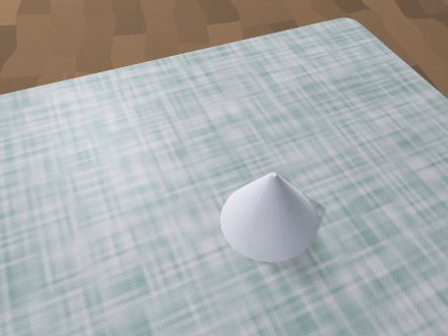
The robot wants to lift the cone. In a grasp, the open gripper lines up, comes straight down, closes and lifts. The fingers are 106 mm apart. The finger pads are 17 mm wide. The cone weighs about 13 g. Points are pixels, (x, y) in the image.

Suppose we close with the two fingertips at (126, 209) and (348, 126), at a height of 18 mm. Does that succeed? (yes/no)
no
